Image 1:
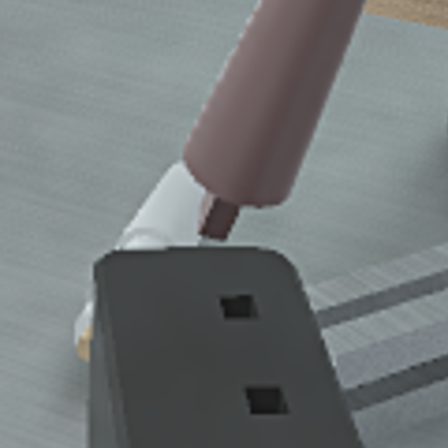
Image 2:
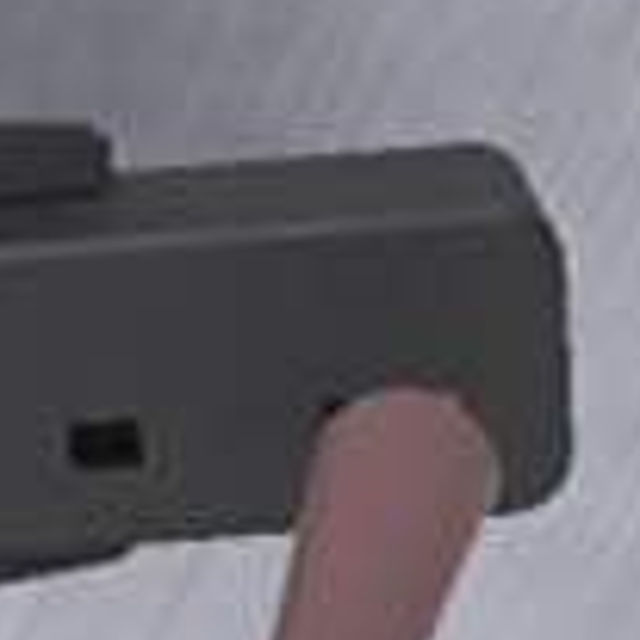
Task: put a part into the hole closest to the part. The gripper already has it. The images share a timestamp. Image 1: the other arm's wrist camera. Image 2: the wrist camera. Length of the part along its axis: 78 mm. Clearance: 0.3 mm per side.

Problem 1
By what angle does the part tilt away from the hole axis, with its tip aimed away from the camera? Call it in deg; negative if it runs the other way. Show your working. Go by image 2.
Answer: Tip at [427, 408]
20 mm back along its center line: [373, 568]
If it were straight, that would be at [451, 493]
The difference has a component of 60.6 px farther from the camera
At about 15.28 px/mm, that's 60.6 / 15.28 = 4.0 mm
Its rear end leans asin(4.0 / 20) = 12° that way, so its tip points closer to the camera
Final answer: -12
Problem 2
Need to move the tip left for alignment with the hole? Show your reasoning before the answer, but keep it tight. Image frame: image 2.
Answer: Tip at [427, 408], hole at [361, 423]
Gap along the axis ≈ 7.4 mm
Pushed straight in, it lands at [419, 380]
Its miss has a component of 66.7 px right
Scale that way ≈ 14.42 px/mm
Offset = 66.7 / 14.42 = 4.6 mm
Final answer: yes
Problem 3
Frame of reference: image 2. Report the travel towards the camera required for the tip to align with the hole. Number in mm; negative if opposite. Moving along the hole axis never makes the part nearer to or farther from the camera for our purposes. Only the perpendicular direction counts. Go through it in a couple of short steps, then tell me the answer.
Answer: Image 2: tip at [427, 408], hole at [361, 423]
Image 1: tip at [211, 225], hole at [239, 307]
Let g be the gap along the axis, d the offset away from image 2's camera, and s the offset to the right in image 2
s ≈ 4.6 mm
In image 2 it looks -0.1 mm out along the axis: 0.27 g + 0.96 d - 0.04 s = -0.1
In image 1 it looks 8.3 mm out along the axis: 0.88 g + 0.16 d + 0.45 s = 8.3
Solving: g = 7.4 mm, d = -2.0 mm
Final answer: -2.0
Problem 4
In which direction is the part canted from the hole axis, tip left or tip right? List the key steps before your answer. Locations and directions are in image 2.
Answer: Tip at [427, 408]
20 mm back along its center line: [373, 568]
If it were straight, that would be at [451, 493]
The difference has a component of 93.3 px left
At about 16.22 px/mm, that's 93.3 / 16.22 = 5.8 mm
Its rear end leans asin(5.8 / 20) = 17° that way, so its tip points right
Final answer: right
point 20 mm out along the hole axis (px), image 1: [253, 128]
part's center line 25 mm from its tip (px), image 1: [300, 29]
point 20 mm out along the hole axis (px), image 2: [378, 507]
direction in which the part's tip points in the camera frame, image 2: [0.23, -0.60, 0.77]
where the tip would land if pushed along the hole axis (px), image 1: [207, 288]
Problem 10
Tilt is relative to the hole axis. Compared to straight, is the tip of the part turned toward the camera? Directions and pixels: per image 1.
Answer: No
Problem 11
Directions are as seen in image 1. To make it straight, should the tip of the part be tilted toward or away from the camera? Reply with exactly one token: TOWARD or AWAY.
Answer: TOWARD
